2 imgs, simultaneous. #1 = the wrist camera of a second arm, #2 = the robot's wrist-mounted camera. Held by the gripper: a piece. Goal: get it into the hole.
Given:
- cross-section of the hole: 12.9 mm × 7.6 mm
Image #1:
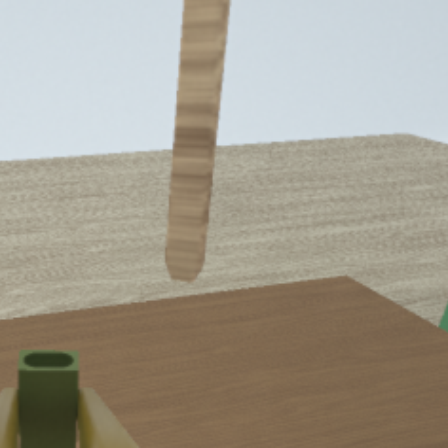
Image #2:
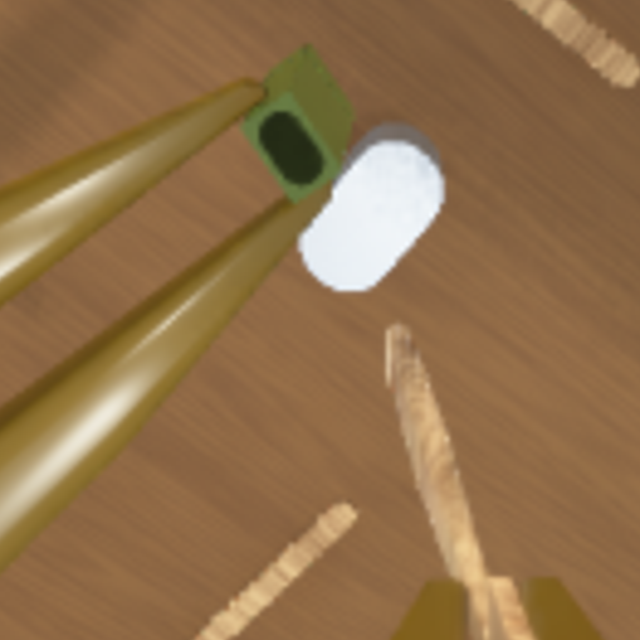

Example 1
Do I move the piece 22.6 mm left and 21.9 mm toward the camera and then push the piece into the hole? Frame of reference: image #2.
Not yet. Tilt the piece's tail end 5° left and 6° away from the camera, pivoting on its leading end. Turn it 33° counterclockwise, as seen from its tail end. Then make that move, and slide it straight in.
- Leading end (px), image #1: x=182, y=279
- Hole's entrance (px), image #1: x=48, y=359
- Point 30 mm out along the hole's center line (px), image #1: x=49, y=247
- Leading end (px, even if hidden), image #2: x=396, y=346
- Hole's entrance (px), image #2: x=291, y=149
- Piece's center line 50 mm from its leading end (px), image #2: x=426, y=439
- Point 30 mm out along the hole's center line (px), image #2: x=275, y=195
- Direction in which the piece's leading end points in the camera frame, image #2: [-0.08, -0.42, 0.91]
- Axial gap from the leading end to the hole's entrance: 22.3 mm
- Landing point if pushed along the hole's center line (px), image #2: x=399, y=303
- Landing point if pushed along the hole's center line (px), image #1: x=171, y=361
